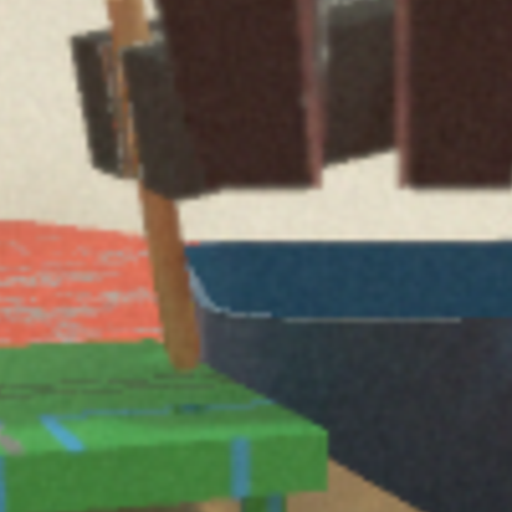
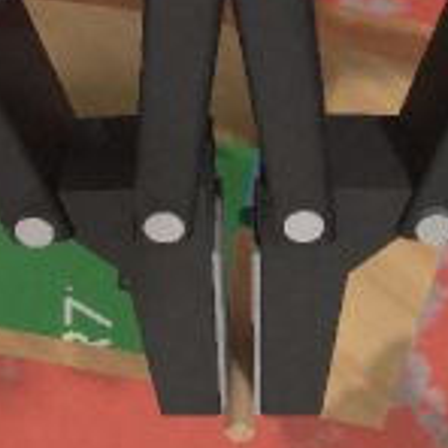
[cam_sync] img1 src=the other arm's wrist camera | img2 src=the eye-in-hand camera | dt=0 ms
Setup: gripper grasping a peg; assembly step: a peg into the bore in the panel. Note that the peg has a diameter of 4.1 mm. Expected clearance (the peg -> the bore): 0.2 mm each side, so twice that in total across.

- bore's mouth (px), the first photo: (190, 408)
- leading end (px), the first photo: (185, 367)
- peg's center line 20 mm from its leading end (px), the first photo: (157, 200)
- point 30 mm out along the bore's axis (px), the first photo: (188, 146)
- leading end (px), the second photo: (244, 232)
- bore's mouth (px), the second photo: (250, 217)
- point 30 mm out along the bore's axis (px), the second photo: (224, 311)
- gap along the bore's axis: 4.8 mm
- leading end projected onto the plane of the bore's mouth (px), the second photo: (247, 219)
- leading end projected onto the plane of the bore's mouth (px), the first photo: (185, 408)
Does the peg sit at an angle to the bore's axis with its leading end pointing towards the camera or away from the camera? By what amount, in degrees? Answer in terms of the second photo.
10.4° towards
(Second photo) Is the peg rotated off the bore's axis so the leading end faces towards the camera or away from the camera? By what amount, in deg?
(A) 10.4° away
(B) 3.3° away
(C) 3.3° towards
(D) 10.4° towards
D
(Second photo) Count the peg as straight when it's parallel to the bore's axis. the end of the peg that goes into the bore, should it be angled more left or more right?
right
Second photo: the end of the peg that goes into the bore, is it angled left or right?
left
